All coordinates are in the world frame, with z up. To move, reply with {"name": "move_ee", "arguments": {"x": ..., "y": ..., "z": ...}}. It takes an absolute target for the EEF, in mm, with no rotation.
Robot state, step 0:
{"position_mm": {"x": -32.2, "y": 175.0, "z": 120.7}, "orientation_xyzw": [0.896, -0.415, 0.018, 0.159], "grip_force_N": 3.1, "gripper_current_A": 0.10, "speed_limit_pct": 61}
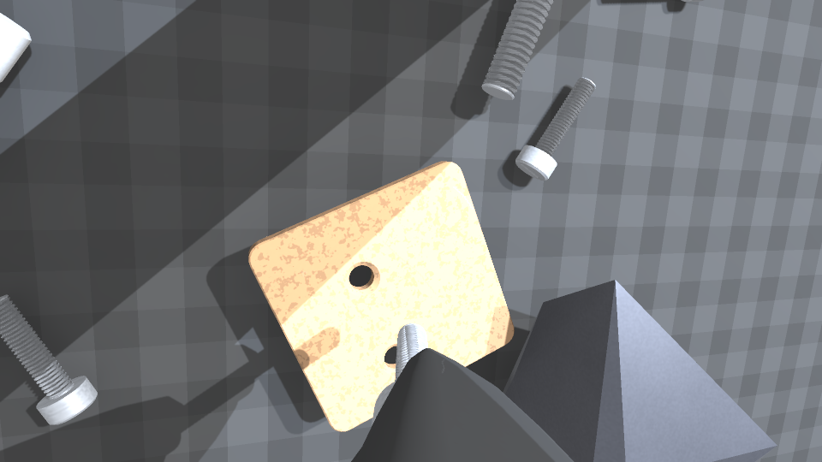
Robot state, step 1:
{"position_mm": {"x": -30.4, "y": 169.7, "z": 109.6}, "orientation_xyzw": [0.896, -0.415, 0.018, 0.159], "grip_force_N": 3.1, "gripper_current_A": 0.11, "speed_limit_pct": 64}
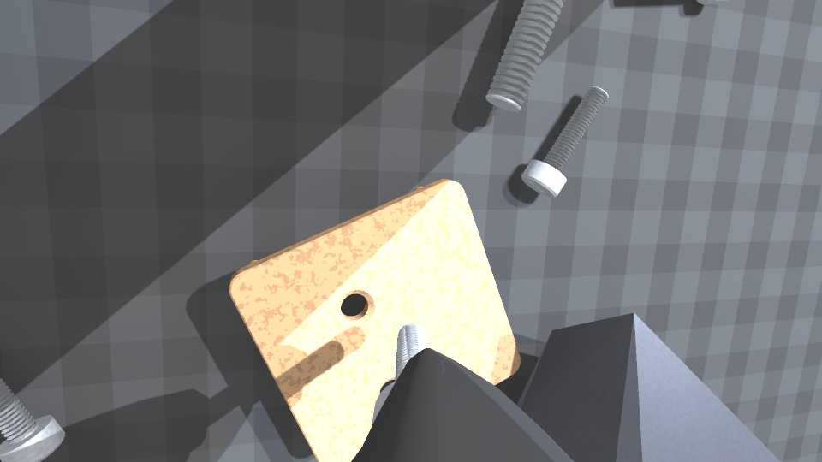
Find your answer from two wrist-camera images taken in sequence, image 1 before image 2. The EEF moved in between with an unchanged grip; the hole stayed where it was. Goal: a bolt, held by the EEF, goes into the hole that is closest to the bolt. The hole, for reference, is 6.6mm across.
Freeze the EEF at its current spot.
{"name": "move_ee", "arguments": {"x": -30.4, "y": 169.7, "z": 109.6}}
